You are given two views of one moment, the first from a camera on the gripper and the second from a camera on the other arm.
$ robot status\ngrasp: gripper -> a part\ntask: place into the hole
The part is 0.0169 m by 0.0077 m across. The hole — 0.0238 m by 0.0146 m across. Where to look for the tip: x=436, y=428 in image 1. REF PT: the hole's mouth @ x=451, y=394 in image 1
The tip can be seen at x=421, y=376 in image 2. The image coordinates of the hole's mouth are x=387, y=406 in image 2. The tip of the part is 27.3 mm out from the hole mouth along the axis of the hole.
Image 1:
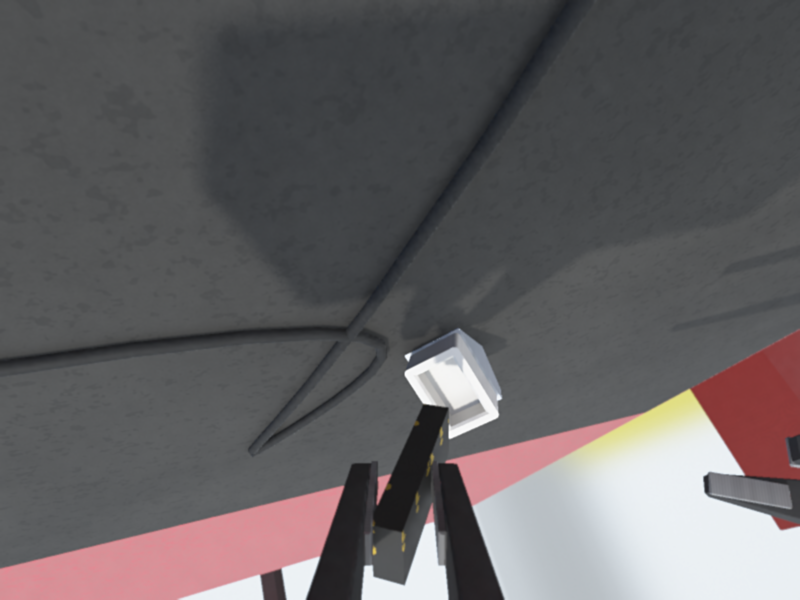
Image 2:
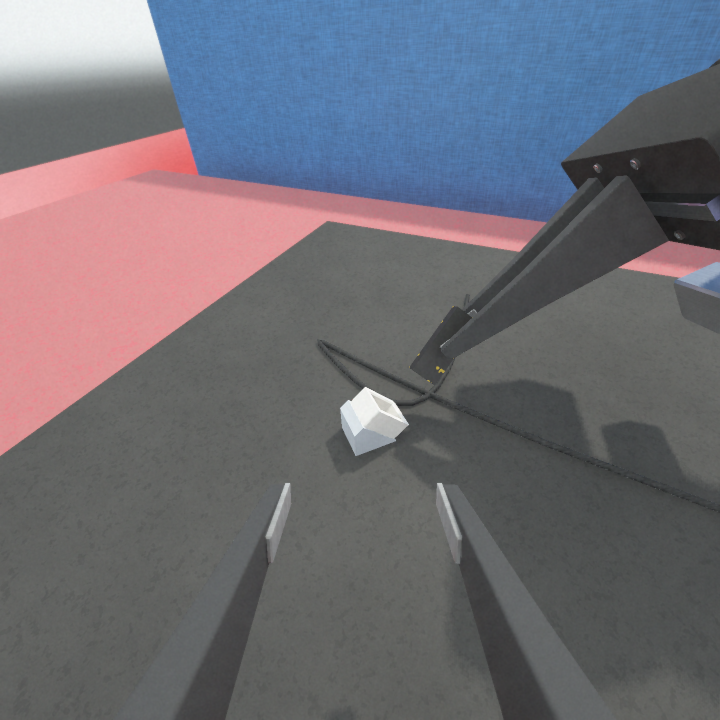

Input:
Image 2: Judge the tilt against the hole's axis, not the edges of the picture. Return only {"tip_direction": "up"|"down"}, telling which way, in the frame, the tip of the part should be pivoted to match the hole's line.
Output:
{"tip_direction": "up"}
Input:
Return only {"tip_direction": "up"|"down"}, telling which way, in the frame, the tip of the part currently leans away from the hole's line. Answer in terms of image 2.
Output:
{"tip_direction": "down"}
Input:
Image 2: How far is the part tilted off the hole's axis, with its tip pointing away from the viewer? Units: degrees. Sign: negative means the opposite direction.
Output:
-7
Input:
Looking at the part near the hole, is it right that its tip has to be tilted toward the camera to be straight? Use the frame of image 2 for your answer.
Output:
No
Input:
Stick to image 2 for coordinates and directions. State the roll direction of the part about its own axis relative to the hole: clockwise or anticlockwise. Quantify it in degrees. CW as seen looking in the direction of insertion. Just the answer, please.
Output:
clockwise, 31 deg
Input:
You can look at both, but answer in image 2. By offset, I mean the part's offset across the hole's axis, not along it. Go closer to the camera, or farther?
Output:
Closer.
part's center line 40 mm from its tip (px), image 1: x=394, y=537
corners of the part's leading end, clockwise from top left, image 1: x=423, y=403, x=449, y=407, x=448, y=452, x=424, y=447
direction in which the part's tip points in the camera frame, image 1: [0.31, -0.40, 0.86]
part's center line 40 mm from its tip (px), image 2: x=461, y=321
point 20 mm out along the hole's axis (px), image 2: x=410, y=383
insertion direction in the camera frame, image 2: [-0.67, 0.71, 0.24]
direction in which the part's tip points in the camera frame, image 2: [-0.57, 0.82, 0.10]
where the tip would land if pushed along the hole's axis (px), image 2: x=390, y=406
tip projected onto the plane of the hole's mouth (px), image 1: x=442, y=385
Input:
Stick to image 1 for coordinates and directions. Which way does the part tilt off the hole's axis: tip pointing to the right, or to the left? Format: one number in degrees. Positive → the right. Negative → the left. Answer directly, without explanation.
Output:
9
